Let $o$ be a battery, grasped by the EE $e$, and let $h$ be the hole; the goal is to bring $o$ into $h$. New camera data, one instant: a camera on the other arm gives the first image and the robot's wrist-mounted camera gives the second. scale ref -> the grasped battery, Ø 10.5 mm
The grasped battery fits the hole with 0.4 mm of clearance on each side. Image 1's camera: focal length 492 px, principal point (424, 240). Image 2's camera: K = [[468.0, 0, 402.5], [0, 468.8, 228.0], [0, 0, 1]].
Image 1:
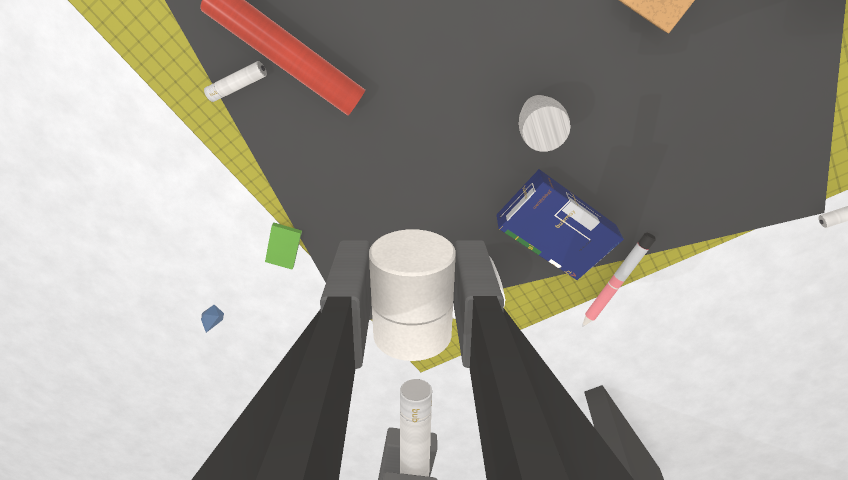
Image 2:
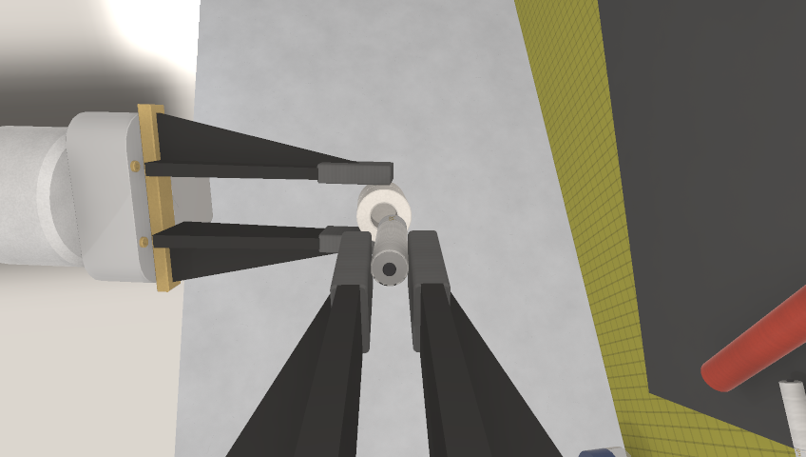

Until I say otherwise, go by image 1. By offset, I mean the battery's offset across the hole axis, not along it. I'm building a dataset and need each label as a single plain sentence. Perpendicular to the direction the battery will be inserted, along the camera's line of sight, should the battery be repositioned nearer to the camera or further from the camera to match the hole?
It should be repositioned nearer to the camera.
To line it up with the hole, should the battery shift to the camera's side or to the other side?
the camera's side
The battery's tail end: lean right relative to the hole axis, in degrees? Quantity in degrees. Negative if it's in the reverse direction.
-0.7
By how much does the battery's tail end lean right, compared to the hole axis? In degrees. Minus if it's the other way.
-0.7
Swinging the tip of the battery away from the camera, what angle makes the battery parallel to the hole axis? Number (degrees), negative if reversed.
-4.3
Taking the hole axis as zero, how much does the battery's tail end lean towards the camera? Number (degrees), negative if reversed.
4.3
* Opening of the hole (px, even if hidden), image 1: (412, 333)
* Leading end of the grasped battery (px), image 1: (416, 389)
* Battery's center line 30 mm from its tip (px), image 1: (414, 454)
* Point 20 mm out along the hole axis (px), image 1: (412, 382)
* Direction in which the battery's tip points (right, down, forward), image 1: [0.02, -0.90, -0.44]
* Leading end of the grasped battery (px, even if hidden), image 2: (392, 228)
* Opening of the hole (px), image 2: (384, 216)
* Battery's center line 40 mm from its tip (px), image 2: (389, 263)
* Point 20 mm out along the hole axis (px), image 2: (386, 228)
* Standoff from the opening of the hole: 25 mm
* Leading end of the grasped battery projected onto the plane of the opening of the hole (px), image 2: (388, 214)
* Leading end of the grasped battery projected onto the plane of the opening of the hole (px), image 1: (416, 329)
